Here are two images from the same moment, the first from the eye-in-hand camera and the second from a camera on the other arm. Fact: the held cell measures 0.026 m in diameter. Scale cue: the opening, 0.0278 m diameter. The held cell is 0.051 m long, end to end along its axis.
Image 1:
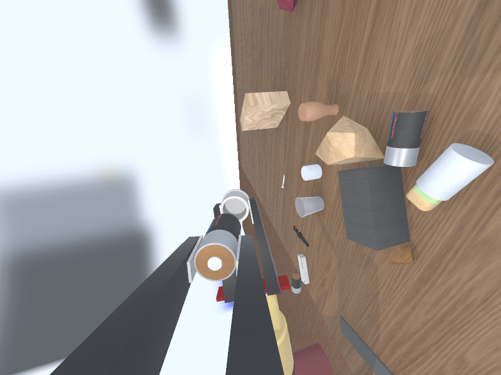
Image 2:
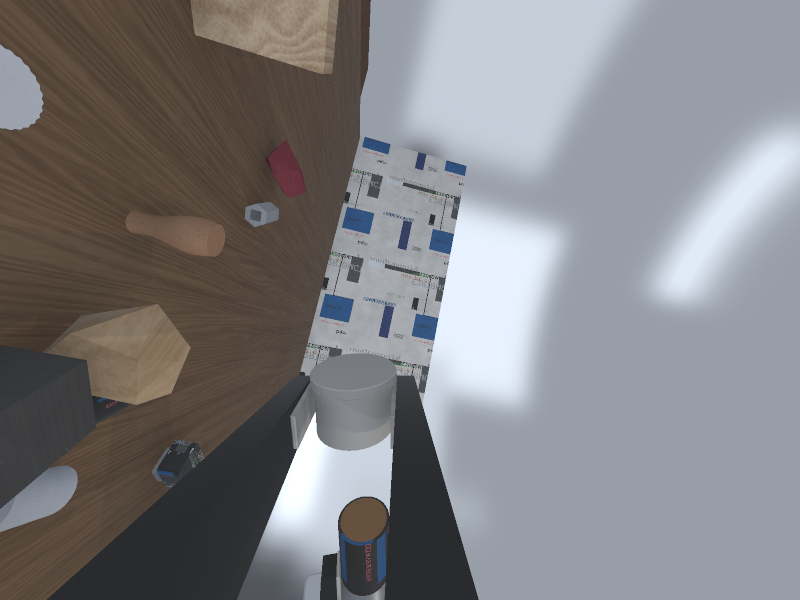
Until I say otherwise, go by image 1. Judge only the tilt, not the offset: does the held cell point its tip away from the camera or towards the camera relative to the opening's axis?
Away
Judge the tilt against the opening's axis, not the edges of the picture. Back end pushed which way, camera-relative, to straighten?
Away from the camera.
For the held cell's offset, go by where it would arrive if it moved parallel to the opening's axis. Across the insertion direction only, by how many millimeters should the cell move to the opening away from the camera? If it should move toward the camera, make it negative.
+5.8 mm
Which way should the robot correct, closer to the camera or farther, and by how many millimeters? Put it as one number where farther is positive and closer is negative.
+5.8 mm
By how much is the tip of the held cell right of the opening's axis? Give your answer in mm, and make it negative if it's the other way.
-4.2
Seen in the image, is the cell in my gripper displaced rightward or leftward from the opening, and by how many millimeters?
Leftward, 4.2 mm
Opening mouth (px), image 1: (234, 210)
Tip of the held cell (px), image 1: (226, 227)
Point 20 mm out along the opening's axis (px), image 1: (233, 217)
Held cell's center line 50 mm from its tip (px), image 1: (215, 262)
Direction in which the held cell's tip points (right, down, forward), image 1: [-0.01, -0.19, 0.98]
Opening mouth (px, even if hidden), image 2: (355, 425)
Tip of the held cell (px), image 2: (363, 518)
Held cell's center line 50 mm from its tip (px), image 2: (366, 592)
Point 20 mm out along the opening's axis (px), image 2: (357, 463)
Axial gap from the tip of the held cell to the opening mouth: 57.4 mm
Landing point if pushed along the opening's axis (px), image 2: (360, 415)
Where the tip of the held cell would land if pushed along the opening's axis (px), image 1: (232, 204)
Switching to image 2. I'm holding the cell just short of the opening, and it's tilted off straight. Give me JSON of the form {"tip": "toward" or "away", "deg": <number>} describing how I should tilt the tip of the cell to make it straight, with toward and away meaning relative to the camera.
{"tip": "away", "deg": 2}
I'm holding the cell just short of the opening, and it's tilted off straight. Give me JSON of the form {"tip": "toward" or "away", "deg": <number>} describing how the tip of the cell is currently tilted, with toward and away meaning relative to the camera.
{"tip": "toward", "deg": 2}
